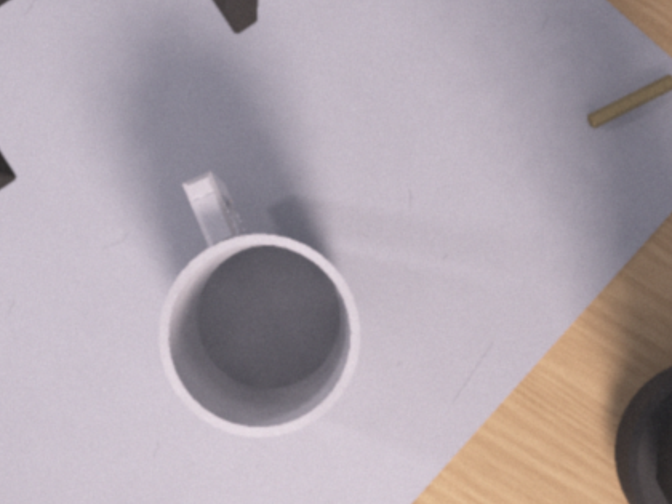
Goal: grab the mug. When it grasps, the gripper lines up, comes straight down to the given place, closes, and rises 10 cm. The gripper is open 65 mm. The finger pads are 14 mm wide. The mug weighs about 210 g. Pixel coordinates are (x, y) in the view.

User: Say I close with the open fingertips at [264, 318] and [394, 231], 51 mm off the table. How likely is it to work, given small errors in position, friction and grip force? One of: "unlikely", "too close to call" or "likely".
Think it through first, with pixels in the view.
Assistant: Way in: clear.
The fingers overlap it by 43 mm from their tips.
Width at the pads: 4 mm
Once gripped, the pads press on it head-on.
Weight: about 210 g
Center of mass: [259, 309], 34 mm horizontally from the middle of where it's gripped
The pads can hold that.
Answer: likely
